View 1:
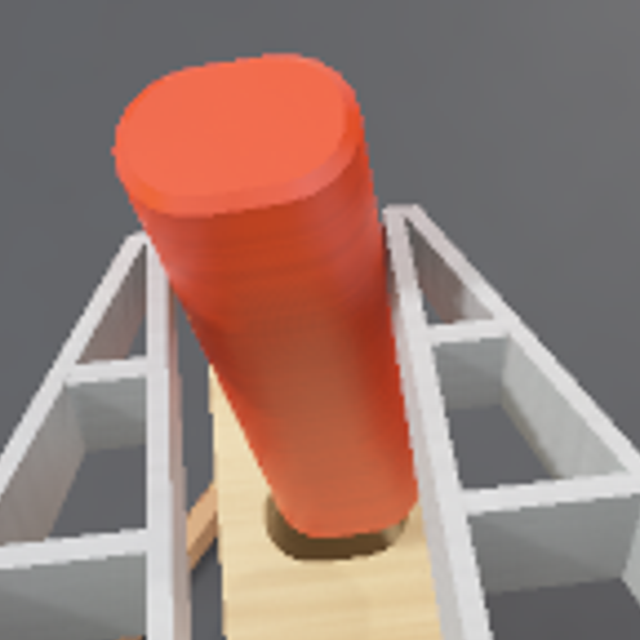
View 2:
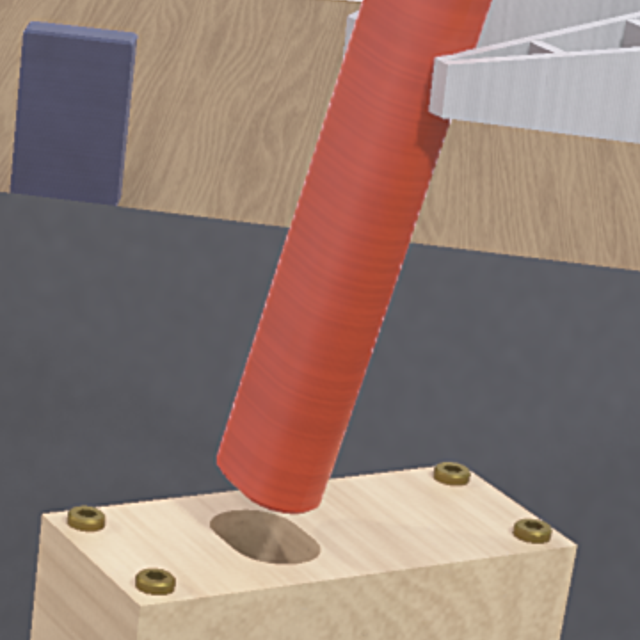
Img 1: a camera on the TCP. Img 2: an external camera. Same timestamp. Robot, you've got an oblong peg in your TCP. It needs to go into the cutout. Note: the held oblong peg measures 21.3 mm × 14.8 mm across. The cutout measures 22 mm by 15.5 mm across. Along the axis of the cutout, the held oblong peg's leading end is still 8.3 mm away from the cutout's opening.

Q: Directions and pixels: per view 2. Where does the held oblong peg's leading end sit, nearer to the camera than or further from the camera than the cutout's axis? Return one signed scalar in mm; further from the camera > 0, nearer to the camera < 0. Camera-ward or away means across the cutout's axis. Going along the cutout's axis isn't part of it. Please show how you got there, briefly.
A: View 2: bottom at [266, 486], cutout at [265, 536]
View 1: bottom at [349, 485], cutout at [336, 510]
Let g be the gap along the axis, d the offset away from view 2's camera, and s the offset to the right in view 2
s ≈ -0.9 mm
In view 2 it looks 8.3 mm out along the axis: 0.91 g + 0.41 d = 8.3
In view 1 it looks 2.0 mm across the axis (right is positive): 0.88 d - 0.48 s = 2.0
Solving: g = 8.3 mm, d = 1.8 mm
Answer: 1.8
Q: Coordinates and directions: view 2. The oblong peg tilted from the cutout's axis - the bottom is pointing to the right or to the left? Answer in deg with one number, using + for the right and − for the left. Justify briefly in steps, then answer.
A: Bottom at [266, 486]
50 mm back along its center line: [356, 211]
If it were straight, that would be at [304, 200]
The difference has a component of 53.9 px to the right
At about 6.33 px/mm, that's 53.9 / 6.33 = 8.5 mm
Its upper end leans asin(8.5 / 50) = 10° that way, so its bottom points to the left
Answer: -10
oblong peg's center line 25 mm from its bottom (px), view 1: [330, 427]
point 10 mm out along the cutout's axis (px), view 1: [335, 480]
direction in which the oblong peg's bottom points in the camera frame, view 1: [0.10, 0.54, 0.83]
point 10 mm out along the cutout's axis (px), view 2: [272, 482]
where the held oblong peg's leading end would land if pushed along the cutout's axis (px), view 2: [260, 531]
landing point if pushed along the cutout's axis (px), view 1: [349, 509]
